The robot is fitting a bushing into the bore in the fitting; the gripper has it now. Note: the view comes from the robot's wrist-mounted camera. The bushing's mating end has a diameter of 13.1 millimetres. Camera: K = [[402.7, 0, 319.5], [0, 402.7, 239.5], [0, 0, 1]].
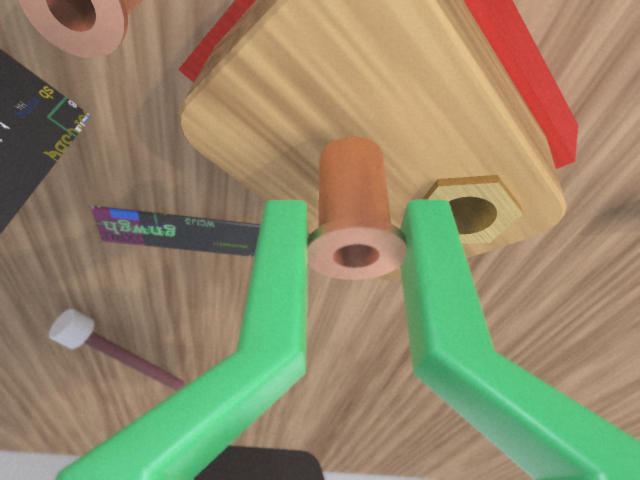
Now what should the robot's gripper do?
Swing the bushing's tail end 7° left and 5° to the near side, pivoting on its tip. Move the bushing 24.3 mm right and 20.7 mm to the far side. Then guide it straight in.
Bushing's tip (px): (351, 160)
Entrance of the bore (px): (465, 216)
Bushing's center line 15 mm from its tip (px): (354, 221)
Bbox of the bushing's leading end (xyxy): [319, 136, 383, 182]
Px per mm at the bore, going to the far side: 2.8
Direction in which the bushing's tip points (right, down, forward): [0.00, -0.84, 0.54]
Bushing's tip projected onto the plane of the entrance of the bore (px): (352, 152)
